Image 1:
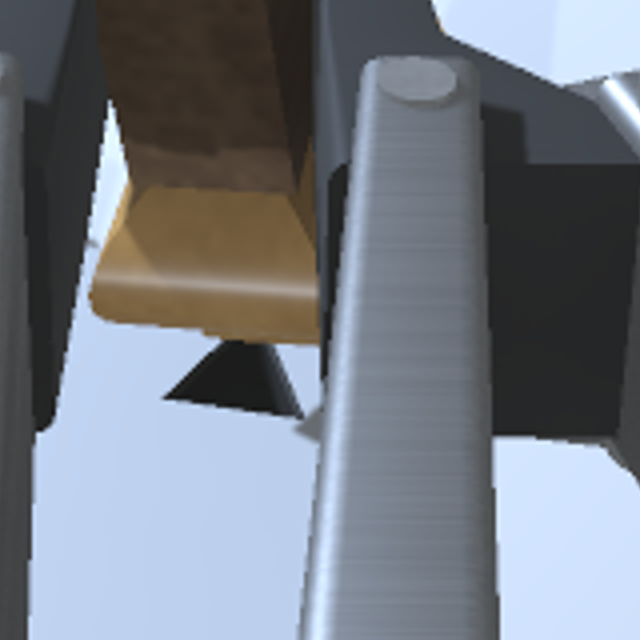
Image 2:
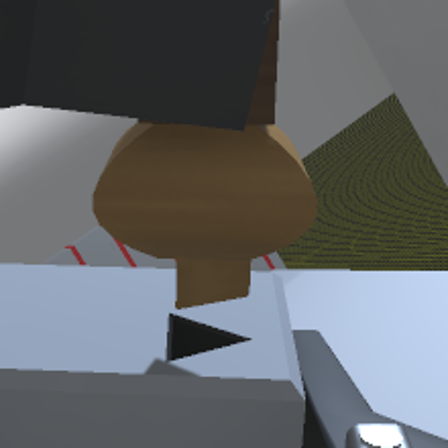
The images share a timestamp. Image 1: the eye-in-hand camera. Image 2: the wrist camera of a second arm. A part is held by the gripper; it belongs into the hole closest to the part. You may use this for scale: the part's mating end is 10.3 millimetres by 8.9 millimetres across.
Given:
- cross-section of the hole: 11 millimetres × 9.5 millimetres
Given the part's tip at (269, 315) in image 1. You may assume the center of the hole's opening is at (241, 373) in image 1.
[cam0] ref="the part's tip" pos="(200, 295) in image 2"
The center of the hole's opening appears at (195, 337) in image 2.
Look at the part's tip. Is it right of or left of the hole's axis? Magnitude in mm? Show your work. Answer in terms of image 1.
Tip at (269, 315), hole at (241, 373)
Gap along the axis ≈ 7.5 mm
Pushed straight in, it lands at (271, 373)
Its miss has a component of 29.8 px right
Scale that way ≈ 11.32 px/mm
Offset = 29.8 / 11.32 = 2.6 mm
So: Right, 2.6 mm
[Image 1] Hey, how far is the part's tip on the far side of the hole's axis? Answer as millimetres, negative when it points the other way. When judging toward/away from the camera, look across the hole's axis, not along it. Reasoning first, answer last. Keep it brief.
Image 1: tip at (269, 315), hole at (241, 373)
Image 2: tip at (200, 295), hole at (195, 337)
Let g be the gap along the axis, d the offset away from image 1's camera, and s the offset to the right in image 1
s ≈ 2.6 mm
In image 1 it looks 4.5 mm out along the axis: 0.62 g + 0.79 d - 0.01 s = 4.5
In image 2 it looks 5.2 mm out along the axis: 0.86 g + 0.12 d - 0.49 s = 5.2
Solving: g = 7.6 mm, d = -0.2 mm
So: -0.2
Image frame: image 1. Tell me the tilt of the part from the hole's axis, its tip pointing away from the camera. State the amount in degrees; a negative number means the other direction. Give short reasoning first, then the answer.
If it were straight, the part would be seen about 40° from end-on
It's seen about 41° from end-on
Its back end leans 41 - 40 = 1° away from the camera, so its tip points toward the camera
So: -1
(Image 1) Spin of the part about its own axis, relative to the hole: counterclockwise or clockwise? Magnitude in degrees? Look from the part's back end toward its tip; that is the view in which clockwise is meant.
Clockwise, 1°
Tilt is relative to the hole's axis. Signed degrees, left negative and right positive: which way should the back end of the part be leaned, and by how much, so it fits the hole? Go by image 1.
+6°
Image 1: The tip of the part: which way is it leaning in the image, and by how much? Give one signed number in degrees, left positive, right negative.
-6°
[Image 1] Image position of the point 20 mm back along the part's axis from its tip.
(238, 144)
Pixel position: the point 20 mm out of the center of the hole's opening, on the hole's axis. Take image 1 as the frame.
(233, 212)
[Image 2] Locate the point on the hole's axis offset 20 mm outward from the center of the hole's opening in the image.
(200, 193)
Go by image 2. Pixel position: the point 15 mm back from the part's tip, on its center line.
(204, 177)
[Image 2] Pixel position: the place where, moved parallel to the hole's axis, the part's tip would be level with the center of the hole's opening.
(199, 347)
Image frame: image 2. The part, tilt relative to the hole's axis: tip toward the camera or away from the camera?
Toward
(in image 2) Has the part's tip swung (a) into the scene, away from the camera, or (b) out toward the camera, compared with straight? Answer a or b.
b
